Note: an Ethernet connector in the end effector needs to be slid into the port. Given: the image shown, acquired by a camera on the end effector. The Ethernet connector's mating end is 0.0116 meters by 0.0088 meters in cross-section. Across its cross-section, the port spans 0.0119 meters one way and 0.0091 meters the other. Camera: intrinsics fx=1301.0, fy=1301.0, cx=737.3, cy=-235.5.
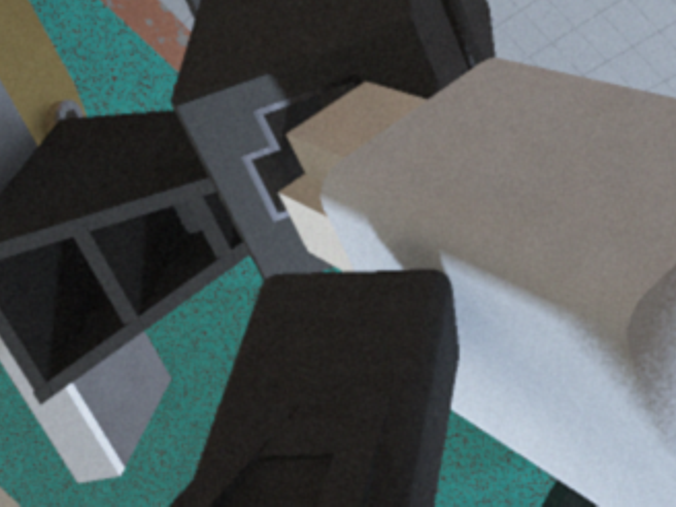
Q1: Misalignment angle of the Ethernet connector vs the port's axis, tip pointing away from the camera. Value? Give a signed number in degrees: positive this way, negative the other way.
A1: 24
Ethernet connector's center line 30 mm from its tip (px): [592, 273]

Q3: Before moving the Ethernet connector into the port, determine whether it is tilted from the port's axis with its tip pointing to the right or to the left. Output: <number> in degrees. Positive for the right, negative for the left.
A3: -25

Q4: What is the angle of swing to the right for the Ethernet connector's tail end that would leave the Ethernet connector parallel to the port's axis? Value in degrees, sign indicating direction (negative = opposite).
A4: -25

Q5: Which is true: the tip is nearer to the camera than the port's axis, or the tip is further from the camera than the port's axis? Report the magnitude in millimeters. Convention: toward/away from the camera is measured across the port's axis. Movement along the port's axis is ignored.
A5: Nearer, 1.7 mm

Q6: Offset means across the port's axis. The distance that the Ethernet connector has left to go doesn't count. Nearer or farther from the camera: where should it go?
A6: farther
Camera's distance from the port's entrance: 10.8 cm
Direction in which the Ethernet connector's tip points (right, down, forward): [-0.65, 0.05, 0.75]
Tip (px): [358, 174]
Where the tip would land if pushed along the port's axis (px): [360, 140]

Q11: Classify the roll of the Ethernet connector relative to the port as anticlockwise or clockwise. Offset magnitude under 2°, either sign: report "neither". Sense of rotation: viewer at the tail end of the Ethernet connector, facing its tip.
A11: neither
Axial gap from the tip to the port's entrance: 4.3 mm
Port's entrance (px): [337, 160]
